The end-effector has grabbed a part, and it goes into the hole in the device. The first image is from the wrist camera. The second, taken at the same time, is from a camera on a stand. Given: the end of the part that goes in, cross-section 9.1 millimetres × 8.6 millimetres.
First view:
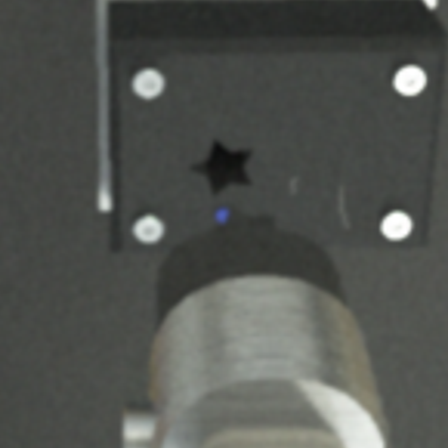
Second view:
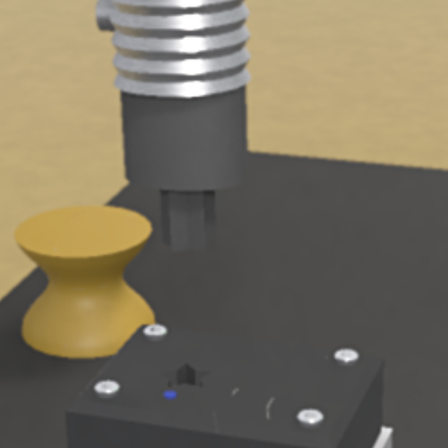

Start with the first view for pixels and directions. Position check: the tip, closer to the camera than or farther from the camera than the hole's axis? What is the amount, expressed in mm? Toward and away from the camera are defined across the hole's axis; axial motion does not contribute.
Closer, 3.6 mm

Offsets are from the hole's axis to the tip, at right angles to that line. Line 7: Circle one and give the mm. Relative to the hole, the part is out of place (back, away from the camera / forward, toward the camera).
Forward, toward the camera, 3.6 mm

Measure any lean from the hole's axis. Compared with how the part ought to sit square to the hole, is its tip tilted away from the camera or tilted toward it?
Away from the camera

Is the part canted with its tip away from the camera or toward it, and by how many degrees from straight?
Tip away from the camera, 3.9°

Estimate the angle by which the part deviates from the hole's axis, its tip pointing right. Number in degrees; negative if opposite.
1.4

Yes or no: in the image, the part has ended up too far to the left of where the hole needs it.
No

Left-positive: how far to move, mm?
0.6 mm
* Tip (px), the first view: (241, 233)
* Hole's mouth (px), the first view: (224, 167)
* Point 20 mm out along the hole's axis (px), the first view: (238, 246)
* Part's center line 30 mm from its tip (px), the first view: (260, 381)
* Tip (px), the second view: (189, 245)
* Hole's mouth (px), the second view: (185, 376)
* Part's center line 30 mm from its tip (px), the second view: (181, 66)
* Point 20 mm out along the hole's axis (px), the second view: (182, 268)
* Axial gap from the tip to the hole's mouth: 22.8 mm
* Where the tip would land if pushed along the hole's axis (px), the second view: (192, 366)
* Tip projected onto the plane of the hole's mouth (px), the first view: (225, 144)

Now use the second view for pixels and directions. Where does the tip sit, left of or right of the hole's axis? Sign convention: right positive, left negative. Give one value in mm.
1.3

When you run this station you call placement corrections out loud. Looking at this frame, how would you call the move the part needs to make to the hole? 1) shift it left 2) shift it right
1
